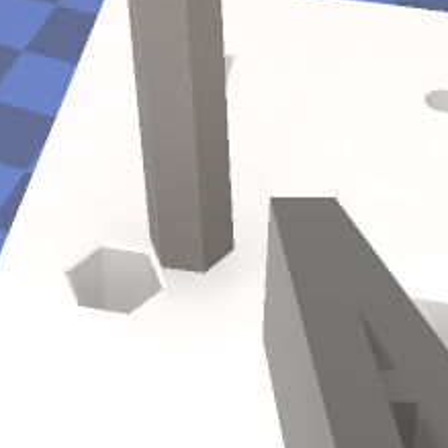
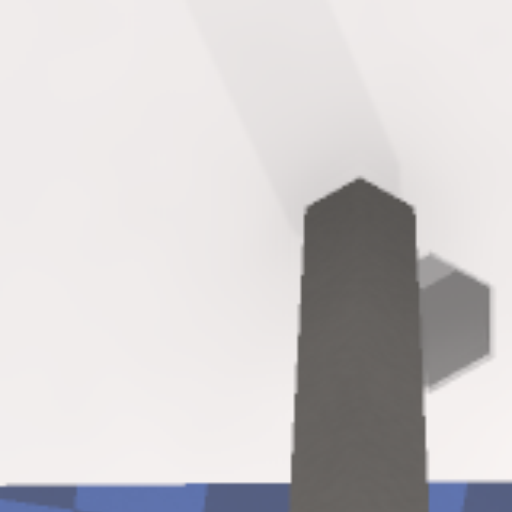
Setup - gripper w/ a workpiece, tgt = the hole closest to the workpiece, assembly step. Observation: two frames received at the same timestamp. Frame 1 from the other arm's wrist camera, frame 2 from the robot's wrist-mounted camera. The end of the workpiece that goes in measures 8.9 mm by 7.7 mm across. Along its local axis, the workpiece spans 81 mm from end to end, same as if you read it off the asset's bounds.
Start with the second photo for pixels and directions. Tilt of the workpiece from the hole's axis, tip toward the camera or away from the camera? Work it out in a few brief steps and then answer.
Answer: If it were straight, the workpiece would be seen about 18° from end-on
It's seen about 22° from end-on
Its tail end leans 22 - 18 = 4° away from the camera, so its tip points toward the camera
Final answer: toward
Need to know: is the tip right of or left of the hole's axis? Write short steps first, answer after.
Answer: Tip at (360, 237), hole at (429, 323)
Gap along the axis ≈ 1.5 mm
Pushed straight in, it lands at (360, 230)
Its miss has a component of 65.9 px left
Scale that way ≈ 13.93 px/mm
Offset = 65.9 / 13.93 = 4.7 mm
Final answer: left
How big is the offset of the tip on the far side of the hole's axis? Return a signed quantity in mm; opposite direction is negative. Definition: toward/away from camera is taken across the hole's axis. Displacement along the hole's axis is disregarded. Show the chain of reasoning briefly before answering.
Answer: The second photo: tip at (360, 237), hole at (429, 323)
The first photo: tip at (191, 244), hole at (114, 277)
Let g be the gap along the axis, d the offset away from the second photo's camera, and s the offset to the right in the second photo
s ≈ -4.7 mm
In the second photo it looks -6.3 mm out along the axis: 0.34 g + 0.94 d + 0.04 s = -6.3
In the first photo it looks 3.1 mm out along the axis: 0.7 g + 0.17 d - 0.7 s = 3.1
Solving: g = 1.4 mm, d = -7.0 mm
Final answer: -7.0
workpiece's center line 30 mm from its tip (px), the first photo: (174, 8)
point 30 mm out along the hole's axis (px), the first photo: (107, 46)
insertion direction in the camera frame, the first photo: [0.04, 0.68, 0.73]
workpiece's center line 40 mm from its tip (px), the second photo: (359, 500)
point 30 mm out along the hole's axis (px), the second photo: (440, 492)
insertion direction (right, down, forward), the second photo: [0.00, -0.50, 0.87]
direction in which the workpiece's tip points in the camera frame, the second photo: [0.00, -0.55, 0.84]
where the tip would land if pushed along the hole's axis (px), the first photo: (191, 254)
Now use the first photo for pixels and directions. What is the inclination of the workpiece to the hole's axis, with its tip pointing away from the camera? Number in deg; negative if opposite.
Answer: -1
